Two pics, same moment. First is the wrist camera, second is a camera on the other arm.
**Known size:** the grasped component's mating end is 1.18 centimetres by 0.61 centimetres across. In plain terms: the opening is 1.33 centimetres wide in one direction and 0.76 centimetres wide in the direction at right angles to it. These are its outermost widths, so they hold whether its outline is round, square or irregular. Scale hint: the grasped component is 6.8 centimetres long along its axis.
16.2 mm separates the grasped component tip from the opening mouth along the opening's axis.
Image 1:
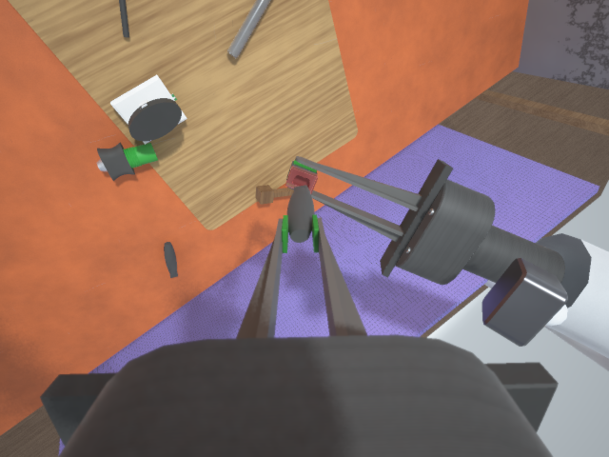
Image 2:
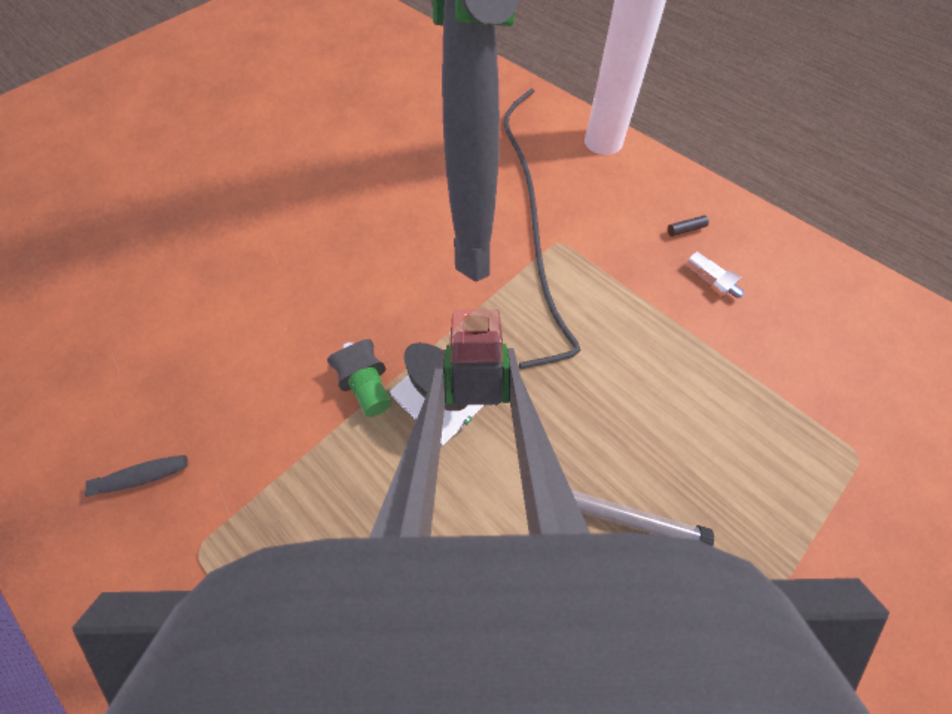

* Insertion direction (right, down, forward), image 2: [0.01, 0.85, 0.52]
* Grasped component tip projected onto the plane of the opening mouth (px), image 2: (474, 324)
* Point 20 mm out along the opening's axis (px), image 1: (301, 191)
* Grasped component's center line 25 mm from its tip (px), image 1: (300, 203)
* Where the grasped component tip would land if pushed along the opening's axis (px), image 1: (301, 182)
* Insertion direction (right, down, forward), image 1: [0.00, -0.44, 0.90]
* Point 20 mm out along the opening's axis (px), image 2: (474, 260)
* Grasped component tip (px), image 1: (301, 189)
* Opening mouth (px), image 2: (476, 324)
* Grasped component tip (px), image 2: (473, 273)
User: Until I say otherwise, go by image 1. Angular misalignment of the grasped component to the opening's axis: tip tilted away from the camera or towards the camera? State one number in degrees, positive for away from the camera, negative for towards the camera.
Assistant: 0
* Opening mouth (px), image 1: (301, 181)
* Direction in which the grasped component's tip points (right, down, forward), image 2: [0.01, 0.85, 0.52]
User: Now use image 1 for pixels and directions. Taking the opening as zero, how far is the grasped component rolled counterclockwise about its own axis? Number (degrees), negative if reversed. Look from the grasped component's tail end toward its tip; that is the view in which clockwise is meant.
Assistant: 31
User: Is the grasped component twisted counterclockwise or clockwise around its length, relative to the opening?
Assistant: Counterclockwise
